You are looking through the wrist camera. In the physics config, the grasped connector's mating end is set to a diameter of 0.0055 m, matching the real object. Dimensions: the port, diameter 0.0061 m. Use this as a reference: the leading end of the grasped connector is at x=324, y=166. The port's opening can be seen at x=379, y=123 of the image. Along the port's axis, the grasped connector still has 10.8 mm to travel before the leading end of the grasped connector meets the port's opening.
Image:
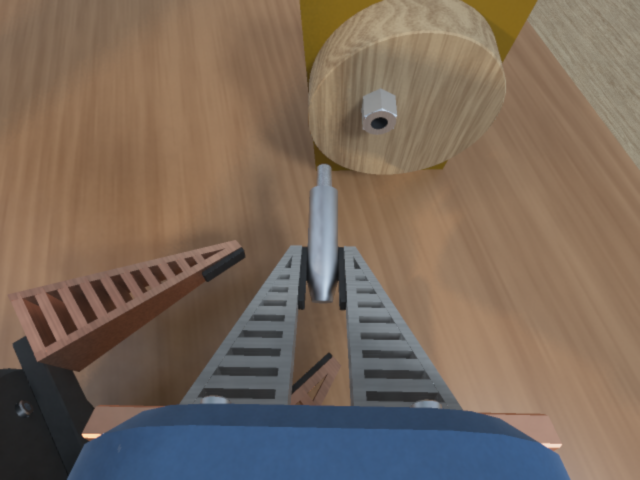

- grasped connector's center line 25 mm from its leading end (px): x=323, y=228
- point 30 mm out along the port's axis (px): x=384, y=197
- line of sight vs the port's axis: 48 degrees
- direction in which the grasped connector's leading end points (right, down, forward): [0.02, -0.94, 0.34]
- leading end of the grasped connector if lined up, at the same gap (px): x=381, y=148
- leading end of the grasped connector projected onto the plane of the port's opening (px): x=324, y=143

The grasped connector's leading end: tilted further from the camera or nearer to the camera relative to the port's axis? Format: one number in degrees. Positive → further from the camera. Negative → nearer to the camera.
-2

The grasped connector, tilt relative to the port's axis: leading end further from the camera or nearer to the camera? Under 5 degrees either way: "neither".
neither

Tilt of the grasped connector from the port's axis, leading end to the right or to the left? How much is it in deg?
0 degrees

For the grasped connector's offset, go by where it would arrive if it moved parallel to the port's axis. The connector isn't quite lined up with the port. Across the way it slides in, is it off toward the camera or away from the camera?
away

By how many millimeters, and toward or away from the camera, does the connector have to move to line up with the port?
9.1 mm toward the camera.
